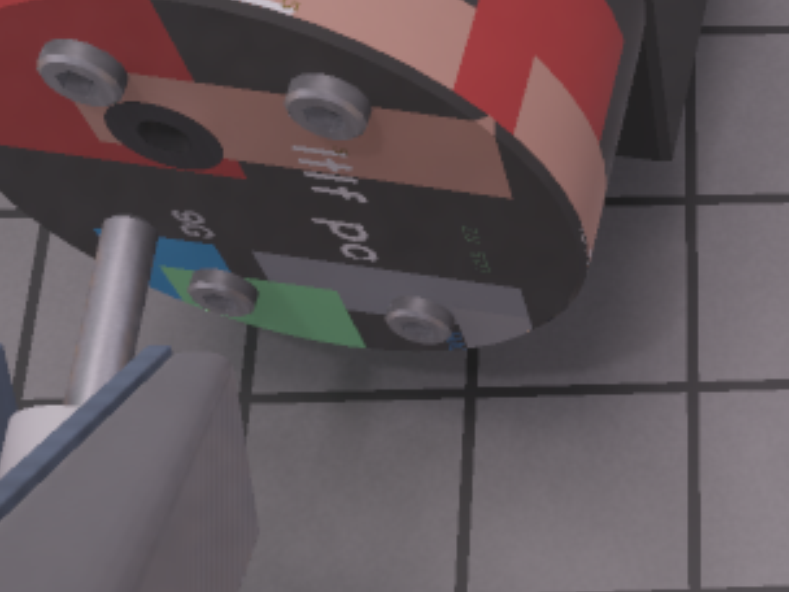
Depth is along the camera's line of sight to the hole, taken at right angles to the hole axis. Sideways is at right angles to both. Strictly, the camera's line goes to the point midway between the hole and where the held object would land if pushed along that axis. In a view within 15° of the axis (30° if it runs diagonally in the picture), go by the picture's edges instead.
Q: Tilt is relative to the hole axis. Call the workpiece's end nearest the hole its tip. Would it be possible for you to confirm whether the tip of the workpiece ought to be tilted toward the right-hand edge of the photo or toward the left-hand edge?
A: It ought to be tilted toward the right-hand edge.
